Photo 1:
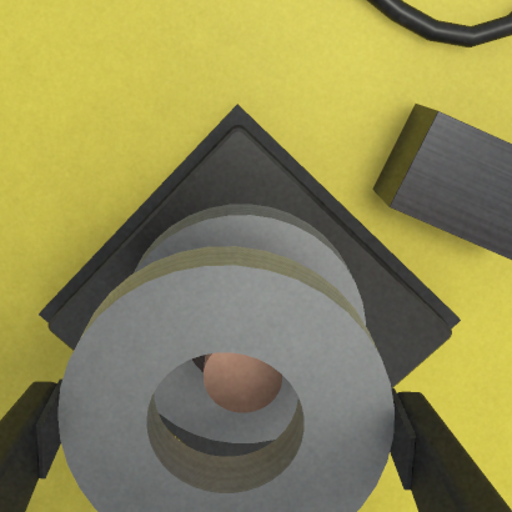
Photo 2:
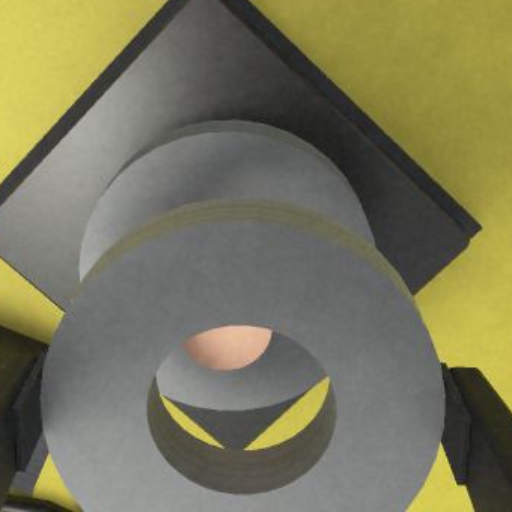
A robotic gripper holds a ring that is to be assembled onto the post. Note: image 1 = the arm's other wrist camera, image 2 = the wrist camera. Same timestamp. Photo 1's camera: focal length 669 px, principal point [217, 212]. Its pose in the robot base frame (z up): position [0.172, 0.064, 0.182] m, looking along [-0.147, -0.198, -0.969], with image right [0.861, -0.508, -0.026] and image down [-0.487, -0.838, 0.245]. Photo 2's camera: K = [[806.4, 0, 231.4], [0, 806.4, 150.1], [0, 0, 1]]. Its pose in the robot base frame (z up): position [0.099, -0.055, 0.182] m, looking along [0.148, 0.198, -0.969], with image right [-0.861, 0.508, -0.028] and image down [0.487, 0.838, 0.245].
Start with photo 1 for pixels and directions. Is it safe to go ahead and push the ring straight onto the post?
Yes. It's lined up and straight, so push it straight on.
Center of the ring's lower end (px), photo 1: [226, 393]
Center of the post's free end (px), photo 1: [242, 377]
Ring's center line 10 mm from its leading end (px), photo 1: [225, 419]
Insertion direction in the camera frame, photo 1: [0.03, -0.25, 0.97]
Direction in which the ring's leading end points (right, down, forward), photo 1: [0.03, -0.25, 0.97]
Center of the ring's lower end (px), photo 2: [242, 373]
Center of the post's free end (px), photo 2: [224, 326]
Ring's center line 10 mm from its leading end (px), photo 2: [241, 406]
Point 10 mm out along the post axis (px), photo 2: [221, 353]
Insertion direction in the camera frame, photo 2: [0.03, -0.25, 0.97]
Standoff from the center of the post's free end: 1.2 cm
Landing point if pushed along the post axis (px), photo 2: [243, 340]
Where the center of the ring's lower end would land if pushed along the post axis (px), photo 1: [226, 365]
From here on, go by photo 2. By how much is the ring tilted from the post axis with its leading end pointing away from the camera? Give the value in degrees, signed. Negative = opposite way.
0
